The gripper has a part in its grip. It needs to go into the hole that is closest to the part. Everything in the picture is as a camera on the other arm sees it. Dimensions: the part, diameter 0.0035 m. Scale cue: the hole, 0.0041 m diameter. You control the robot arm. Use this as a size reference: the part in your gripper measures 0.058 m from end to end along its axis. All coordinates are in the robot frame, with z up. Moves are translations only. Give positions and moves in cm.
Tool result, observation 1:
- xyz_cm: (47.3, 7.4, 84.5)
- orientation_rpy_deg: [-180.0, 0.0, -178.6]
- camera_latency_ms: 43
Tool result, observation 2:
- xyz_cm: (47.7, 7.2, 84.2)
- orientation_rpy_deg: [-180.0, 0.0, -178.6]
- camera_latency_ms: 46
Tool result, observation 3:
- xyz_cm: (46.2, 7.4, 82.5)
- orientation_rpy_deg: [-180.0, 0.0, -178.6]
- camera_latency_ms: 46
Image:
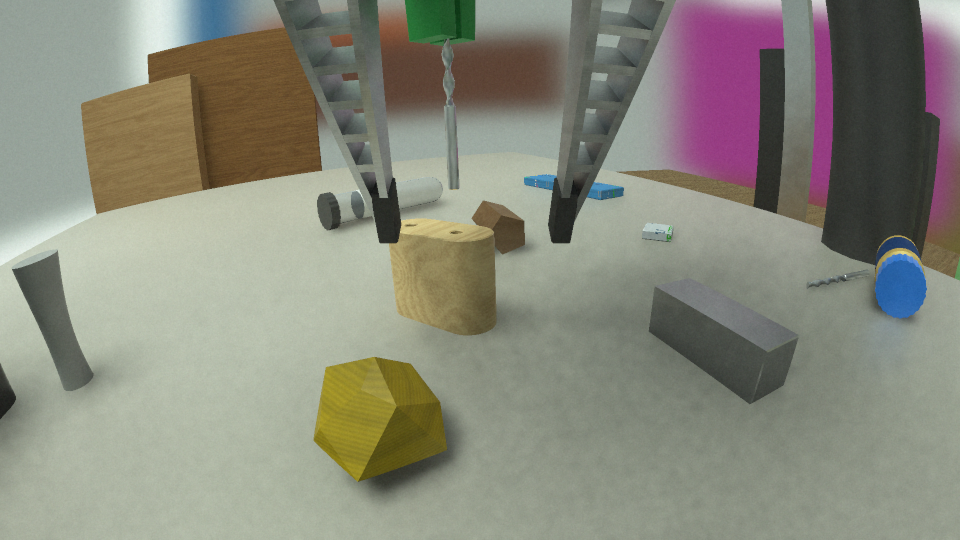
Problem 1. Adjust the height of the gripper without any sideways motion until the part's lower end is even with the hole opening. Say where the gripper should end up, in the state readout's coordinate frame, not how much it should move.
(46.2, 7.4, 81.1)

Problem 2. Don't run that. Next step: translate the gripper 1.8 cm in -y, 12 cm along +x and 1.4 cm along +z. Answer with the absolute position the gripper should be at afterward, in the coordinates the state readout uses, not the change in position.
(58.2, 5.6, 83.9)

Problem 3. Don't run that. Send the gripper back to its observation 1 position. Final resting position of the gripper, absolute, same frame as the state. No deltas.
(47.3, 7.4, 84.5)
